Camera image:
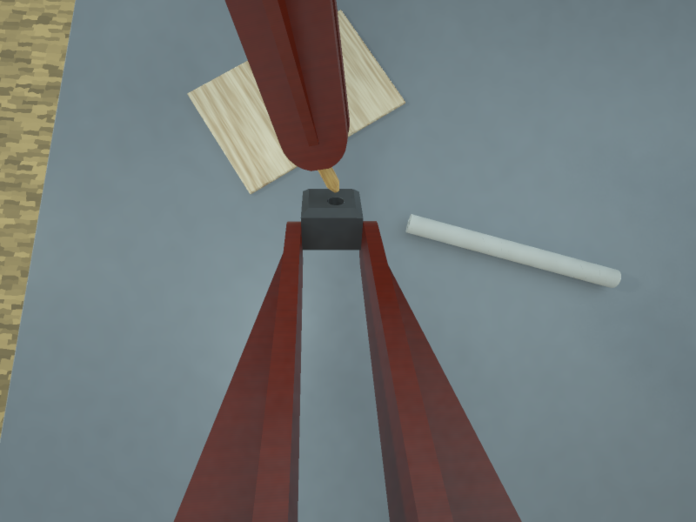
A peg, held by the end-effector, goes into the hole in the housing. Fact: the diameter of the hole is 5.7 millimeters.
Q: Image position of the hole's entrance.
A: [335, 200]
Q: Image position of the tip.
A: [336, 190]
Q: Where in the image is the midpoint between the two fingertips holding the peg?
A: [323, 159]
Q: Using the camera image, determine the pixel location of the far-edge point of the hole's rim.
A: [335, 196]
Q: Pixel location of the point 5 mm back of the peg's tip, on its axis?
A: [330, 178]
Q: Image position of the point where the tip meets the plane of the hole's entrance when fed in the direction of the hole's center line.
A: [336, 199]
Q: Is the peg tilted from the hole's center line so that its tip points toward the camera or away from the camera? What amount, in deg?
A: away, 4°
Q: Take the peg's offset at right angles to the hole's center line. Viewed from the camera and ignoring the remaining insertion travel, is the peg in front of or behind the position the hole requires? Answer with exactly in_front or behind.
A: behind
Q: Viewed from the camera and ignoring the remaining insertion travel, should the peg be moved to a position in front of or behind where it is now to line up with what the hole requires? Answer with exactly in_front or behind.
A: in_front
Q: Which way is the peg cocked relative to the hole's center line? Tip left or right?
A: right
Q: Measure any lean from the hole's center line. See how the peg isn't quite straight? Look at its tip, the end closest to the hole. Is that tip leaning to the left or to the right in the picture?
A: Right
